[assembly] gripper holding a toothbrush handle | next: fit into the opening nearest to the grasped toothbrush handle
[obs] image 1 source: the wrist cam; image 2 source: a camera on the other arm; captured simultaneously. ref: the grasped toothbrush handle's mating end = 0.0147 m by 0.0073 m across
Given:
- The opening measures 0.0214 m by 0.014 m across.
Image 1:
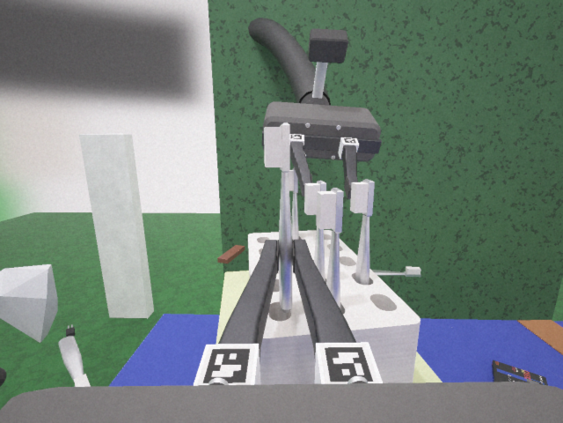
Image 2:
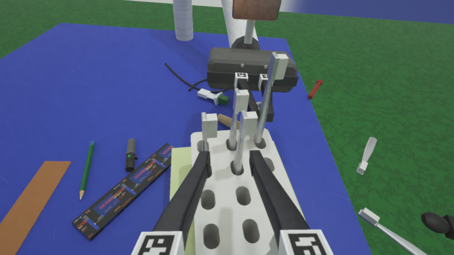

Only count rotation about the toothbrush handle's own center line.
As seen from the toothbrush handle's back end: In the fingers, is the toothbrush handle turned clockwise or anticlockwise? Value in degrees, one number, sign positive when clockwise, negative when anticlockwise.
-8
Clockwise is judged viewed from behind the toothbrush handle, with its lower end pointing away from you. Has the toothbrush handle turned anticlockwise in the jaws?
yes
